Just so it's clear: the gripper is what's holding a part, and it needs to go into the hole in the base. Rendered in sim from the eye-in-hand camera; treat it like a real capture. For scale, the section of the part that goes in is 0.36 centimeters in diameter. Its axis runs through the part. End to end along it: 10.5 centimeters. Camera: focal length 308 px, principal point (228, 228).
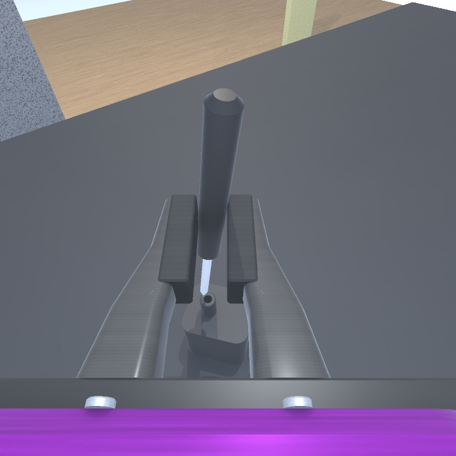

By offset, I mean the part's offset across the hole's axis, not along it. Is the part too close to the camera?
No.

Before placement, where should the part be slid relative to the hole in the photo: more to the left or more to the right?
It should be slid more to the right.

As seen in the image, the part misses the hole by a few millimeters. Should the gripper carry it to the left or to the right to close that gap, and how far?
To the right, 1.8 mm

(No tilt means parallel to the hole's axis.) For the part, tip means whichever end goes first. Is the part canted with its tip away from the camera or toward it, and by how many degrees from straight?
Tip away from the camera, 6.0°

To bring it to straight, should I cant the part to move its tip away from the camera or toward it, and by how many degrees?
Tip toward the camera, 6.0°

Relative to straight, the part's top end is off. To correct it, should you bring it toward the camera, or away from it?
away

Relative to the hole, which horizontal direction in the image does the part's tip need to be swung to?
Right

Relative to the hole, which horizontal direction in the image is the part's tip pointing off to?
Left

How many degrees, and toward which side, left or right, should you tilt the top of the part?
5.7 degrees, left
